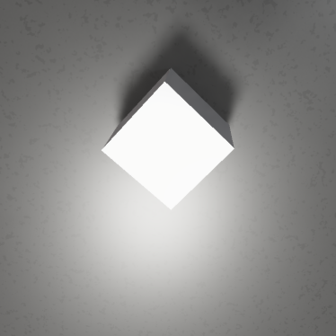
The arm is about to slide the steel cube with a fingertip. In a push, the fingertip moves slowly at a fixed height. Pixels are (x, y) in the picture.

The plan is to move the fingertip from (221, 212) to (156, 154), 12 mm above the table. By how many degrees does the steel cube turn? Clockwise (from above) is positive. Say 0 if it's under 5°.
36
